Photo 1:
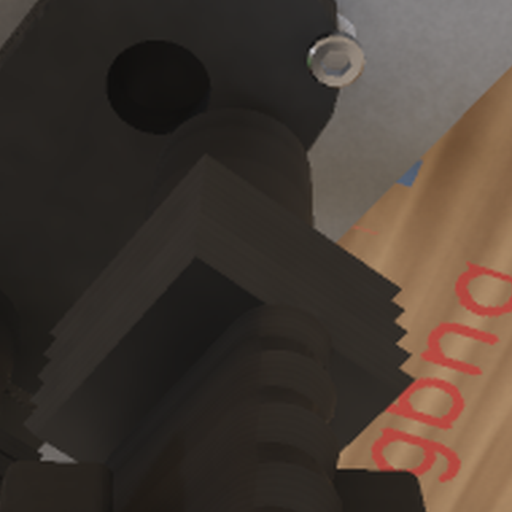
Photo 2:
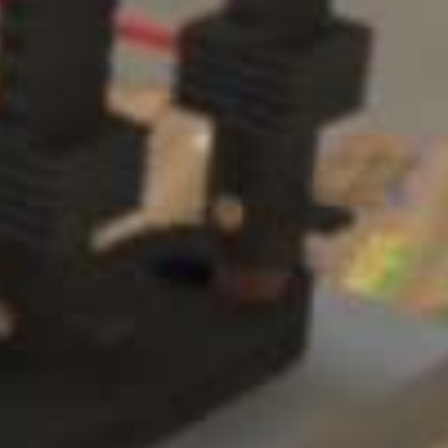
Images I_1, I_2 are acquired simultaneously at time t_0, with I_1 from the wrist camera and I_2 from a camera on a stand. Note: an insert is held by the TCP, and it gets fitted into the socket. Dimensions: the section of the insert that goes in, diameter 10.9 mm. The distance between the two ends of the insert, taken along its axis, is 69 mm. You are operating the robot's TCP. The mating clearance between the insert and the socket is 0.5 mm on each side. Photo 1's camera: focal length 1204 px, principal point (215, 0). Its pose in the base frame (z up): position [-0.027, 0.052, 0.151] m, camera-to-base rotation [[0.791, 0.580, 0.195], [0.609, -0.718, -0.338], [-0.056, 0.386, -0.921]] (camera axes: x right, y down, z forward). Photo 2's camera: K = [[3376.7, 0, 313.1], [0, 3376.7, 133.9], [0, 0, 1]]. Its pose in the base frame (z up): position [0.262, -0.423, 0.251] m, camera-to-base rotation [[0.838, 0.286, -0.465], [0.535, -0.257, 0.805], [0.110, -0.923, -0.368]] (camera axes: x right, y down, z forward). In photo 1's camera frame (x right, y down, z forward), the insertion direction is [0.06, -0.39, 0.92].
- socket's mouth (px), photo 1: (158, 88)
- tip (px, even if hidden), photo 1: (235, 148)
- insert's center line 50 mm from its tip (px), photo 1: (210, 469)
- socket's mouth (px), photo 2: (189, 271)
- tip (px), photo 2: (247, 286)
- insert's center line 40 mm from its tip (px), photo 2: (274, 49)
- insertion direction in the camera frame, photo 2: [-0.11, 0.92, 0.37]
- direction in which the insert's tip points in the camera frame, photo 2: [-0.11, 0.93, 0.35]
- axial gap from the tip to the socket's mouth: 1.1 mm
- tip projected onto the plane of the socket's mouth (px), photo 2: (247, 293)
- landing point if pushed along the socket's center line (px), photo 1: (236, 144)
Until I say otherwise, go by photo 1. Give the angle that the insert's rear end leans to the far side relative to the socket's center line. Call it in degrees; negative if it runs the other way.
-1
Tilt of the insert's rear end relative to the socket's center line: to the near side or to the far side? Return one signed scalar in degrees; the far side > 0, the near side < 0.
-1
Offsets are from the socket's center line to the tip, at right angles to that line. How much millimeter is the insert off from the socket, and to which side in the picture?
9.7 mm to the right
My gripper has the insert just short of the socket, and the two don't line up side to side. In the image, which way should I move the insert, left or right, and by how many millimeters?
Left, 9.7 mm
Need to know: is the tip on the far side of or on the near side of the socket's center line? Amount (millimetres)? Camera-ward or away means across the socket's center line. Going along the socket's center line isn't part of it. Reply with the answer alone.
far side, 5.7 mm
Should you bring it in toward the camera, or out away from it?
In toward the camera
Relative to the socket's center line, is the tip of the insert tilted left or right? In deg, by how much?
0°
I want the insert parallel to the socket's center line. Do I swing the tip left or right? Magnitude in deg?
0°
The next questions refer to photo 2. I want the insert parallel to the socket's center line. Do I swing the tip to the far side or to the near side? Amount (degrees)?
far side, 1°
